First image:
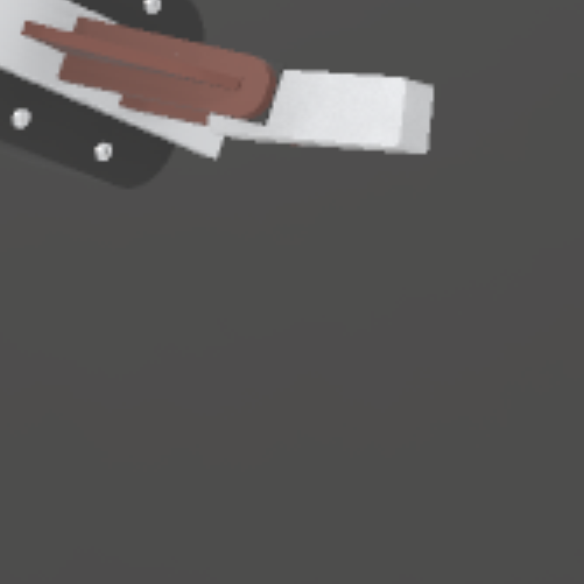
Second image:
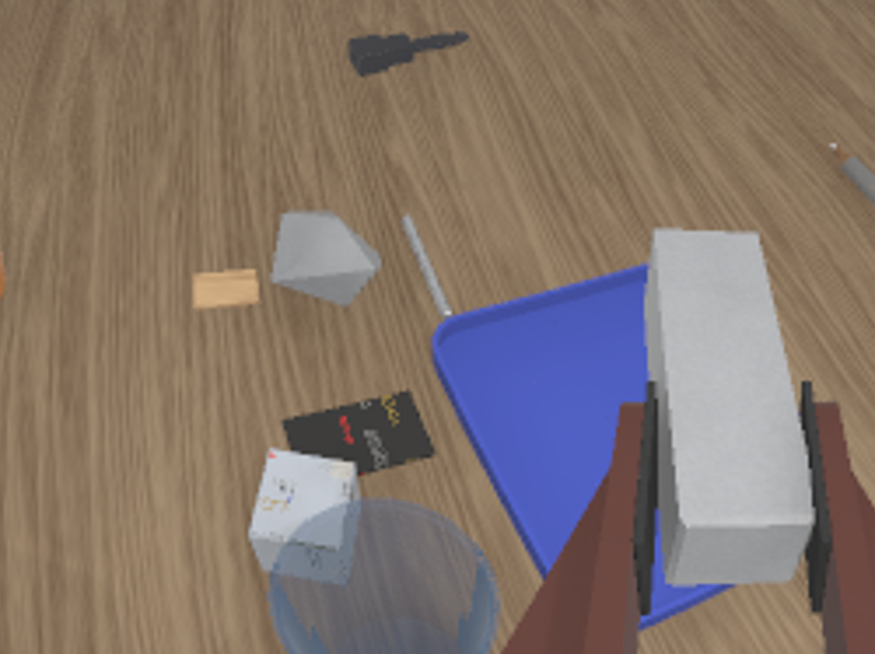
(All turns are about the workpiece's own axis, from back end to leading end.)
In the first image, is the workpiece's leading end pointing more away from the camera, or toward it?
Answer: toward
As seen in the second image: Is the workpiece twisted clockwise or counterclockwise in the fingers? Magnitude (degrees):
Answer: clockwise, 8 degrees
